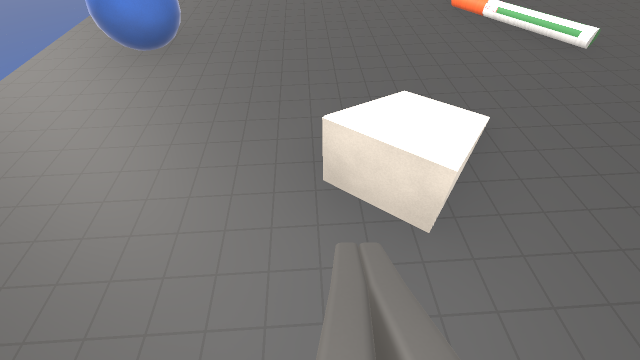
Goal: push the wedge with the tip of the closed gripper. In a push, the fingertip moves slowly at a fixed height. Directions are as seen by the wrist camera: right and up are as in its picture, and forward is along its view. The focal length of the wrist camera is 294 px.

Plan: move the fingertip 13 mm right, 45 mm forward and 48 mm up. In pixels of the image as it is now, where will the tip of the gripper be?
[373, 142]

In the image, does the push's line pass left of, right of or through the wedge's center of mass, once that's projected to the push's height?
Left of it

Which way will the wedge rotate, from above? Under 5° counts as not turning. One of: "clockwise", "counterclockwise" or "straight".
clockwise
